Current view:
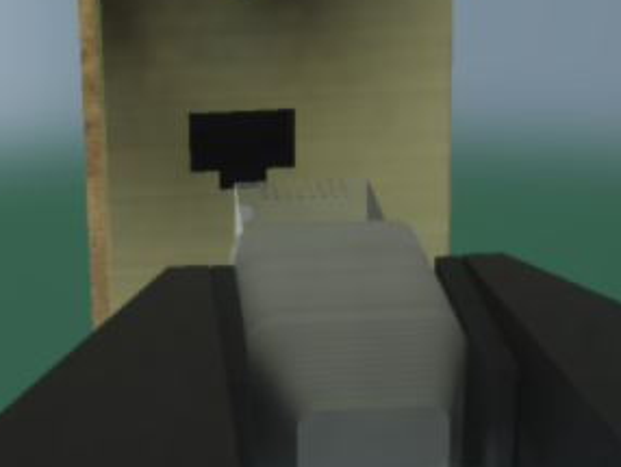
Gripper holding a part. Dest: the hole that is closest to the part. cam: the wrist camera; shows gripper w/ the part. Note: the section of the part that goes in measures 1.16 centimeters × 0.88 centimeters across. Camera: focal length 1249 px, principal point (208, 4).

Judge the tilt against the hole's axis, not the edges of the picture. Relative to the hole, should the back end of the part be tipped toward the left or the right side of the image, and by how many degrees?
Toward the right side, 3 degrees

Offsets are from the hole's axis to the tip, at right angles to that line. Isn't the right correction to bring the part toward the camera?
No

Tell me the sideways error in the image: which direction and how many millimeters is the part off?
Right, 2.9 mm

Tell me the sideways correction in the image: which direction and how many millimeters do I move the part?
Left, 2.9 mm

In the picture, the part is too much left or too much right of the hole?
Too much right

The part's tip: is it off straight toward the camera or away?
Toward, by 3°.
